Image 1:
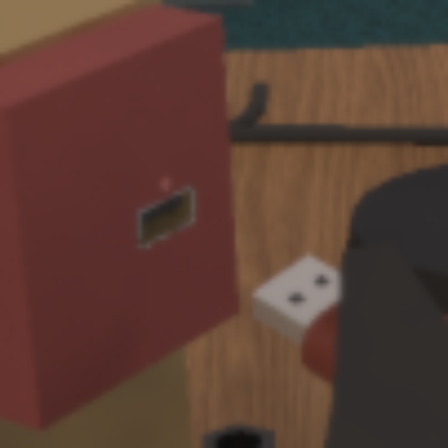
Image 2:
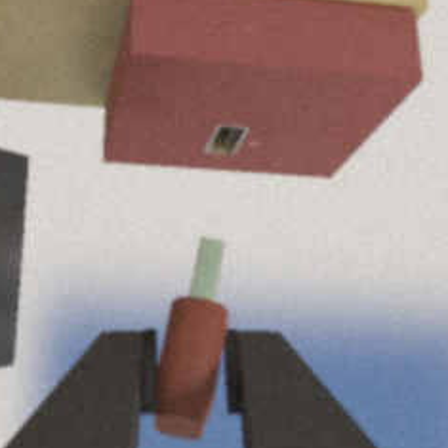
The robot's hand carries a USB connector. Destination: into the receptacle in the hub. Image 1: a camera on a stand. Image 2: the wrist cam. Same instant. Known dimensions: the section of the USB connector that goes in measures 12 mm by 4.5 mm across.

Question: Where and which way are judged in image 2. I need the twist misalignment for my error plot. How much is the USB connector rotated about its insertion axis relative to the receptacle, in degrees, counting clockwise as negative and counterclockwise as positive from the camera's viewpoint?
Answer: 11°
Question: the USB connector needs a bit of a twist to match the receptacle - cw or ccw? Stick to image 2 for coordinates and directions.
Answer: cw
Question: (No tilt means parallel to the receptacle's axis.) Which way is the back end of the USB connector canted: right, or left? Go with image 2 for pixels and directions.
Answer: It's canted left.
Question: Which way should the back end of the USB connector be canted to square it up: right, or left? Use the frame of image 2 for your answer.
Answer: It should be canted right.
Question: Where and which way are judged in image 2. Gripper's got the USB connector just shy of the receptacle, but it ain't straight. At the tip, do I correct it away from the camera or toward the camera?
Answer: Toward
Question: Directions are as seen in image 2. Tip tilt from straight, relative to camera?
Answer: 9° away from the camera.
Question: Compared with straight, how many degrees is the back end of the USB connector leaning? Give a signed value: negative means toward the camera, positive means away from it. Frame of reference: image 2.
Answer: -9°
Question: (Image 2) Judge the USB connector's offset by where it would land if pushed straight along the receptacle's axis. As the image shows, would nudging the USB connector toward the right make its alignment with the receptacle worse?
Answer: No
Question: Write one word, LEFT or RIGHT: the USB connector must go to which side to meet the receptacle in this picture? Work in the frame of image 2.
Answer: RIGHT
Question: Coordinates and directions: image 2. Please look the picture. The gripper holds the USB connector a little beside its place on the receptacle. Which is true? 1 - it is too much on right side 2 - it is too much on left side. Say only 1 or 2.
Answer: 2
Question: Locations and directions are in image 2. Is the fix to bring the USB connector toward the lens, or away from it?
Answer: Away from the lens, 5.0 mm.
